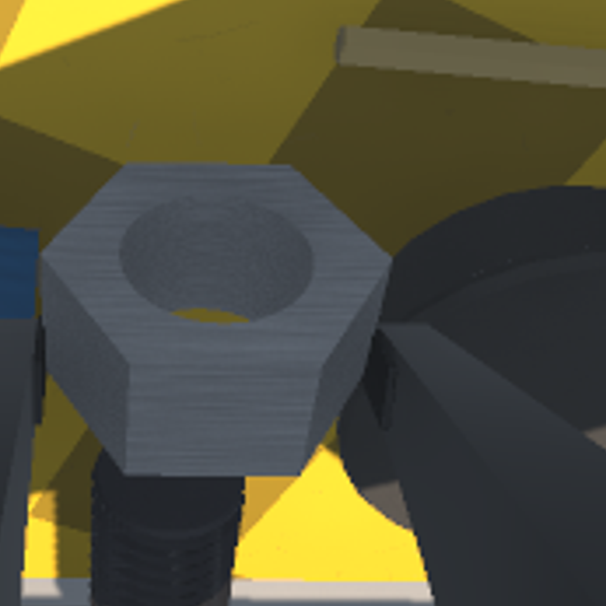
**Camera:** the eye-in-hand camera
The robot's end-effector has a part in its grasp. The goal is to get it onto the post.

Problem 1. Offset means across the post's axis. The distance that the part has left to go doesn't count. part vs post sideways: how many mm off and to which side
3.6 mm, right
